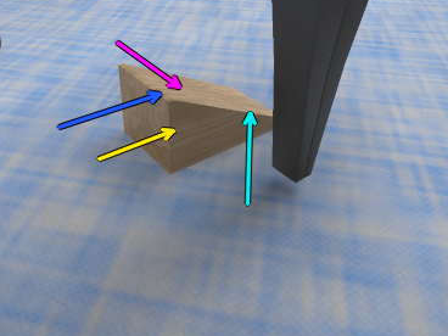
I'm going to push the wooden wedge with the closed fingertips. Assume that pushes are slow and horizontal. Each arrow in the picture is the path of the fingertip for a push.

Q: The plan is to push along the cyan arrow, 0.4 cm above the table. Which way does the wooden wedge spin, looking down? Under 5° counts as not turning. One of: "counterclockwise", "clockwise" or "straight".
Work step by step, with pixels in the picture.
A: The push goes from (247, 203) to (250, 113).
In the picture, it goes mostly up.
The center of mass is at (190, 112). Projected to the push's height, it's at (190, 125).
The push's line passes right of the center of mass.
Pushing up, right of the center of mass, turns it counterclockwise.
Answer: counterclockwise
